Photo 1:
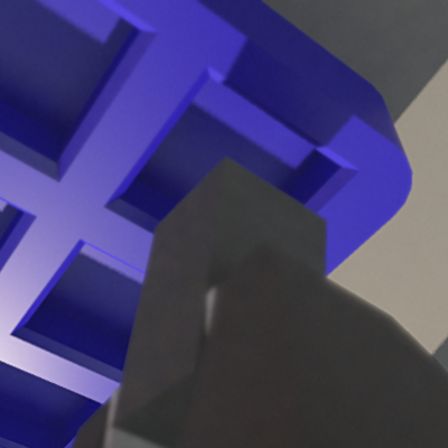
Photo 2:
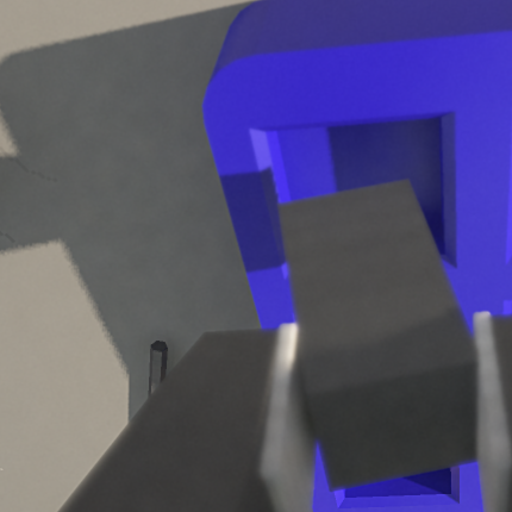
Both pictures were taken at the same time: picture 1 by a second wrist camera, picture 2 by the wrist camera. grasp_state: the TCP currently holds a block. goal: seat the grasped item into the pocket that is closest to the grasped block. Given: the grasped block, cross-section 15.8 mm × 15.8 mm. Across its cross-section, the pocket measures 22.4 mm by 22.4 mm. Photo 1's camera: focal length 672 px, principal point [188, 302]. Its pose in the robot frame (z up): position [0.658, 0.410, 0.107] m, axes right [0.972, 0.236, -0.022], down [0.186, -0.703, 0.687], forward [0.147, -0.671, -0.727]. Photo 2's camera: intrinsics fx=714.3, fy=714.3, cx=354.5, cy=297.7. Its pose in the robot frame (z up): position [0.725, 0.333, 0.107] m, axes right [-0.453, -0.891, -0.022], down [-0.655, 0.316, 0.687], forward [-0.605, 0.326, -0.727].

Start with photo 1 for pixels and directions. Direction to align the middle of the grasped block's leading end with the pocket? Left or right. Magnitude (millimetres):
1.2 mm left

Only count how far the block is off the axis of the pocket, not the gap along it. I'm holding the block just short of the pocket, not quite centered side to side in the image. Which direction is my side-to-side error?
Rightward.

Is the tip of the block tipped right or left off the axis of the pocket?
Right

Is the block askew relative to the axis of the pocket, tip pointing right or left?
Right

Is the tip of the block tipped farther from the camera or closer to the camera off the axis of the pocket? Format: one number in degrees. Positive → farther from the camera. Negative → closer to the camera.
-8

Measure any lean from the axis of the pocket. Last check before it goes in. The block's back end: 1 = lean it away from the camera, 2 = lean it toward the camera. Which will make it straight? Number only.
2

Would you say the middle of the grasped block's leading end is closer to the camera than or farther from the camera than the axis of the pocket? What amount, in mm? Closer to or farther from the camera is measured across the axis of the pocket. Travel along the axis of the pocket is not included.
0.5 mm closer

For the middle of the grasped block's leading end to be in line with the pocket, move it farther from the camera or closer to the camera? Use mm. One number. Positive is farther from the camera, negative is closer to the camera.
0.5

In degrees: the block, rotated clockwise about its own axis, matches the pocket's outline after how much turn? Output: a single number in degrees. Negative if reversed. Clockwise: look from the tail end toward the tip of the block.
0
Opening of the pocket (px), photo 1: [228, 189]
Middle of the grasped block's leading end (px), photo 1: [238, 223]
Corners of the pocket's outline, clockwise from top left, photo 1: [210, 82], [343, 172], [242, 274], [118, 204]
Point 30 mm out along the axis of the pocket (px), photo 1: [234, 347]
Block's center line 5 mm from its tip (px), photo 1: [235, 252]
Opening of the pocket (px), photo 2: [361, 204]
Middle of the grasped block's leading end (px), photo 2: [350, 242]
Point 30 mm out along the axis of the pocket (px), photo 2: [356, 372]
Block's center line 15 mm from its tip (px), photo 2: [372, 325]
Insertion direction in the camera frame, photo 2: [0.02, -0.69, 0.73]
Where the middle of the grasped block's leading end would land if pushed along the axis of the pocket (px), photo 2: [352, 201]
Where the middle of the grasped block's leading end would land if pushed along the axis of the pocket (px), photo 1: [236, 185]

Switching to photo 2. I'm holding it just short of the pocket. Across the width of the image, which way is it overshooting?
To the left.

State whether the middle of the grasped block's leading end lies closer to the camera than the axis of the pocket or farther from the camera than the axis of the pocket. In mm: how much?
0.4 mm closer
